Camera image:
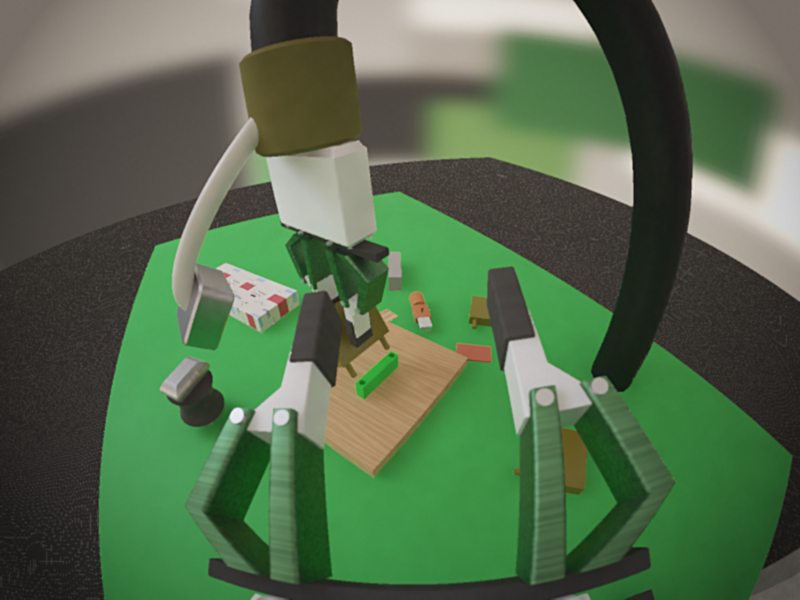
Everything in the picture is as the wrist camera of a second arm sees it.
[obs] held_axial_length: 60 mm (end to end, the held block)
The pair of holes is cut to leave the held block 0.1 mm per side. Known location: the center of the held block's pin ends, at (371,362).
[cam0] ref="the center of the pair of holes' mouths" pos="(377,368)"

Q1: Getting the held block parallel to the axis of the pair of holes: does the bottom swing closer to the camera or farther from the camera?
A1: farther
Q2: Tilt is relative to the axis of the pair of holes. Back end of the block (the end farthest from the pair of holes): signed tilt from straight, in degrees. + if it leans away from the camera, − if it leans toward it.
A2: 24°
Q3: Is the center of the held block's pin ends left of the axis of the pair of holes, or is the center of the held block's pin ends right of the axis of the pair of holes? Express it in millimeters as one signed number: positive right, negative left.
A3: -5
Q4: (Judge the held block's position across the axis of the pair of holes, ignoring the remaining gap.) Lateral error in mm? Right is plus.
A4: -5 mm
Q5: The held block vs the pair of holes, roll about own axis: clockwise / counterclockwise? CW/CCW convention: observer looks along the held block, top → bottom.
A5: clockwise
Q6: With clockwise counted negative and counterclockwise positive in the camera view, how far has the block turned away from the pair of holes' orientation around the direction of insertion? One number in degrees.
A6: -5°
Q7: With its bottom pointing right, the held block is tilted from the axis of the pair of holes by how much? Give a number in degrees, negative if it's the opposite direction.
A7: 25
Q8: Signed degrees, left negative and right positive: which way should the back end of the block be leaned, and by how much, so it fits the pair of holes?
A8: +25°
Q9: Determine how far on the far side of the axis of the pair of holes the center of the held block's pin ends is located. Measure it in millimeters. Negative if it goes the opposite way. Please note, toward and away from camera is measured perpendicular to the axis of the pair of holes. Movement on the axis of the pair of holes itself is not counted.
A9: -2
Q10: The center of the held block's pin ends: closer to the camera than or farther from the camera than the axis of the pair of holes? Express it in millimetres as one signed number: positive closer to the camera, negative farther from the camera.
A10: 2
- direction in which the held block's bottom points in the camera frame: [0.46, 0.87, 0.17]
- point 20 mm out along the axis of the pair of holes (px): (376,352)
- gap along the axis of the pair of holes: 10 mm
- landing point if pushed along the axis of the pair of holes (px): (372,370)
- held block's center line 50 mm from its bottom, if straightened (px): (368,317)
